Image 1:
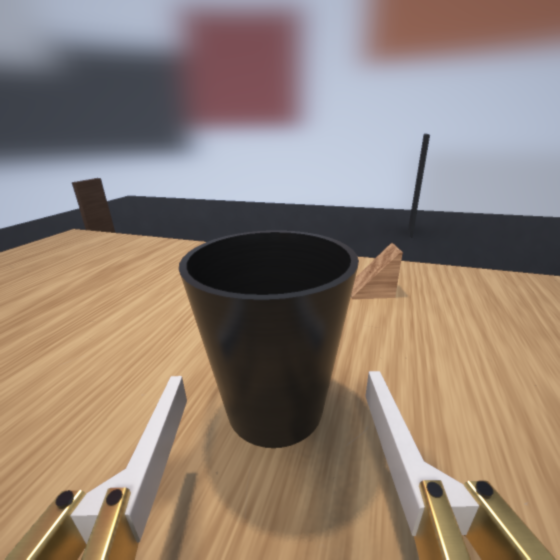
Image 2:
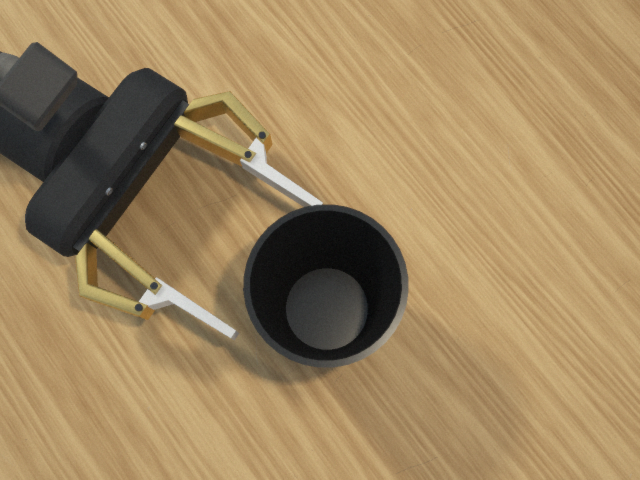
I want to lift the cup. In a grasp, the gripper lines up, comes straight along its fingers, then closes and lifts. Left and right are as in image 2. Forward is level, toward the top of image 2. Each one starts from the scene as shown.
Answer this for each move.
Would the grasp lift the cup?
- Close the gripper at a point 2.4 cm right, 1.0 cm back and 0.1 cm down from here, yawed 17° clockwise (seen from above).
Yes.
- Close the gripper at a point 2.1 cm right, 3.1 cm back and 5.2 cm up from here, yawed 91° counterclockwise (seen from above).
Yes.
